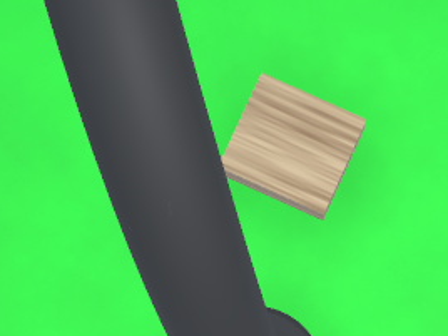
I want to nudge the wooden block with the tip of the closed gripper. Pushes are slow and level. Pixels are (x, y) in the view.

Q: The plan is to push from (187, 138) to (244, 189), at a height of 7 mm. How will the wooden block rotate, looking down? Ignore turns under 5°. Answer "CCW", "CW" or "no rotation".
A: CCW
